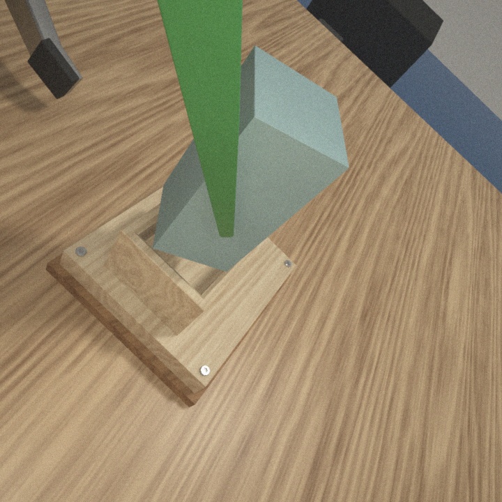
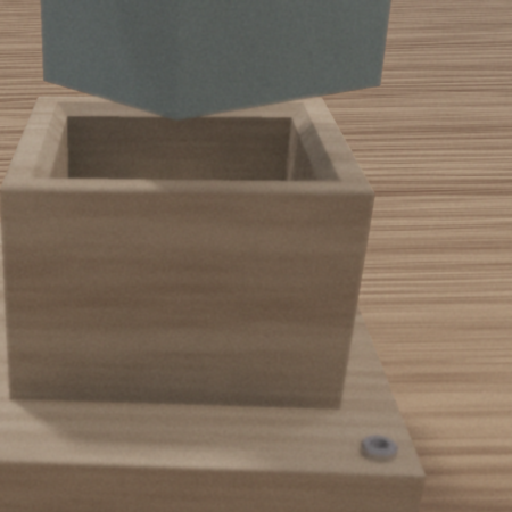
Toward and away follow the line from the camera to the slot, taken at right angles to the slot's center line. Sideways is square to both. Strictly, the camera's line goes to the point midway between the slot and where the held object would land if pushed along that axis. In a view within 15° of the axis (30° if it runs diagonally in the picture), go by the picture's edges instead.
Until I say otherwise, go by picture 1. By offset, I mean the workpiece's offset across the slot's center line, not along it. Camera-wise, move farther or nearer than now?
Farther
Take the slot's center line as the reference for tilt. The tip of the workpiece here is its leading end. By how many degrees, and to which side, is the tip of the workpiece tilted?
3° to the left
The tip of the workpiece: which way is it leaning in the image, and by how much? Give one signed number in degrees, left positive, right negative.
3°
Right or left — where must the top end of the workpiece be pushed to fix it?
It must be pushed to the left.
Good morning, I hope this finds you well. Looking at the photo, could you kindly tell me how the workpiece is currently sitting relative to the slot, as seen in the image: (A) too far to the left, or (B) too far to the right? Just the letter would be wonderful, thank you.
A
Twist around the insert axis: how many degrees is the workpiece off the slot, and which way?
34°, counterclockwise
